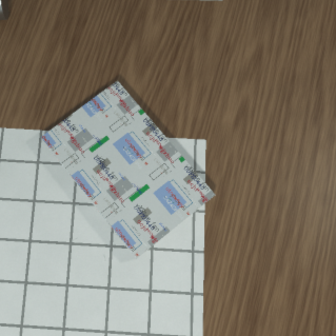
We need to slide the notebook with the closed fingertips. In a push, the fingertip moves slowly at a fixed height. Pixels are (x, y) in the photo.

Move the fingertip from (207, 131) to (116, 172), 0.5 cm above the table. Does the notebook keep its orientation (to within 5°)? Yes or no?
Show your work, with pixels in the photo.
In the photo, it goes mostly left.
The center of mass is at (126, 167).
The push's line passes through the center of mass.
Pushing left, through the center of mass, slides it with almost no turn.
Answer: Yes
